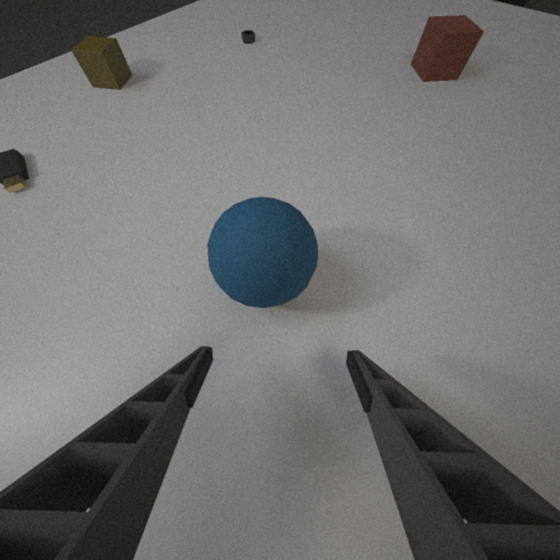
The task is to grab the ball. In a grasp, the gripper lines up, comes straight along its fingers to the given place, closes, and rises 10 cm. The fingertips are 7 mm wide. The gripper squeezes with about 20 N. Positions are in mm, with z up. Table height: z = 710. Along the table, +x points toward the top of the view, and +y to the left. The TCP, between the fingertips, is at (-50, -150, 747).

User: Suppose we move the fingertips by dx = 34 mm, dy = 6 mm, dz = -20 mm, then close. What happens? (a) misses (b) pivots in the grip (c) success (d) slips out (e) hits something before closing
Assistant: d

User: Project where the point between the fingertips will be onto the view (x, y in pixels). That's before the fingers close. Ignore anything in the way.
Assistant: (268, 299)

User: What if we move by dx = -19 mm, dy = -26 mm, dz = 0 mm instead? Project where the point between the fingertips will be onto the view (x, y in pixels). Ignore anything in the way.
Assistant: (343, 404)

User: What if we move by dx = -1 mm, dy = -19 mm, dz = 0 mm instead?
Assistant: (324, 356)

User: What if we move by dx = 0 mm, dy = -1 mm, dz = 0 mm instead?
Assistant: (281, 355)

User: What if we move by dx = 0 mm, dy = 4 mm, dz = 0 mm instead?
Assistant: (269, 355)

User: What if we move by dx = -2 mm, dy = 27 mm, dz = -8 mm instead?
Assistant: (220, 363)
